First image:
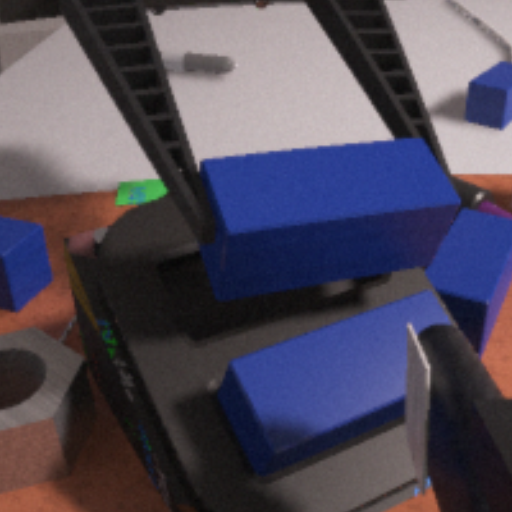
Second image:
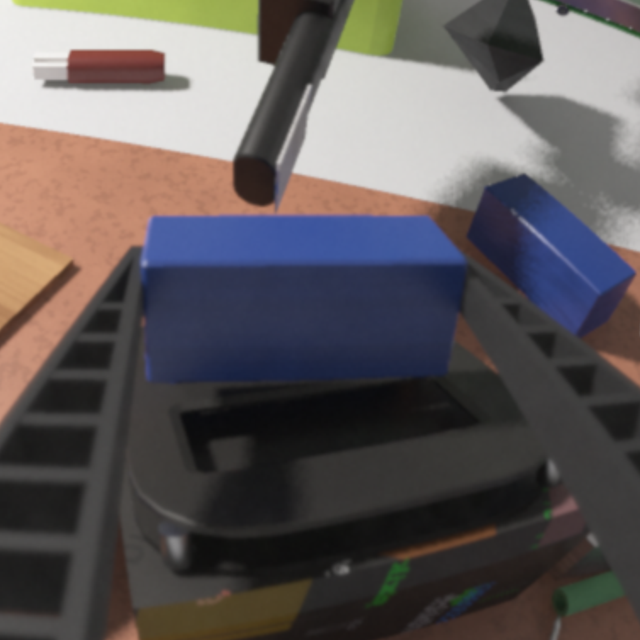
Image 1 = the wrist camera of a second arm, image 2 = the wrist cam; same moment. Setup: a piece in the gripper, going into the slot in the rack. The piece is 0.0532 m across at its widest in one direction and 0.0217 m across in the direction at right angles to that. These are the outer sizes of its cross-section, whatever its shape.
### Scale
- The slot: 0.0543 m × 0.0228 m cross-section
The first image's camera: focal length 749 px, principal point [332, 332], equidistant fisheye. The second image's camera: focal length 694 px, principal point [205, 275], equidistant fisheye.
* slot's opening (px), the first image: [274, 268]
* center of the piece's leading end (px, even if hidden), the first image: [314, 247]
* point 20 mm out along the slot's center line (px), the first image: [293, 220]
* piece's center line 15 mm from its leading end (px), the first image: [327, 203]
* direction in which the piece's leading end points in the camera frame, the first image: [-0.20, 0.56, 0.80]
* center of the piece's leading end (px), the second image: [294, 349]
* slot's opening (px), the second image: [329, 415]
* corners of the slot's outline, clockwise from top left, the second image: [177, 407], [429, 370], [483, 419], [197, 470]
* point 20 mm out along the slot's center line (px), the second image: [331, 317]
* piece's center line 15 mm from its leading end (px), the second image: [299, 276]
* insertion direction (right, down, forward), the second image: [0.05, 0.95, 0.30]
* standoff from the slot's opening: 12.6 mm
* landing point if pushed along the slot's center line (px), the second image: [294, 409]
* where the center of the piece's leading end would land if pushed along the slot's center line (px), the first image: [301, 276]
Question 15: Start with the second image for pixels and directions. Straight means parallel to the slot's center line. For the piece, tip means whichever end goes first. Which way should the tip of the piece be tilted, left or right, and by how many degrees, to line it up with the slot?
Right, 3 degrees
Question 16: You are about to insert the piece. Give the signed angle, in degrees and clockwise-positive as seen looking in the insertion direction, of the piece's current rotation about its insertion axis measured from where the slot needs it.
+10°
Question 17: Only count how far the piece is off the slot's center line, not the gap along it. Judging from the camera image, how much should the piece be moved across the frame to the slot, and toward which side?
6.7 mm toward the right
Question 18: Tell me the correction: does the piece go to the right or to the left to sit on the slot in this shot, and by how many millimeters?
To the right, 6.7 millimeters
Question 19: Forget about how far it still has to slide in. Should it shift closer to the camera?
Yes
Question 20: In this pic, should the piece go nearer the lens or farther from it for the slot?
Nearer
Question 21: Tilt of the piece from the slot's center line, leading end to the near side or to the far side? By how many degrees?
far side, 7 degrees
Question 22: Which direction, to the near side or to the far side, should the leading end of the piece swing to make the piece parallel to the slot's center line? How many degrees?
near side, 7 degrees
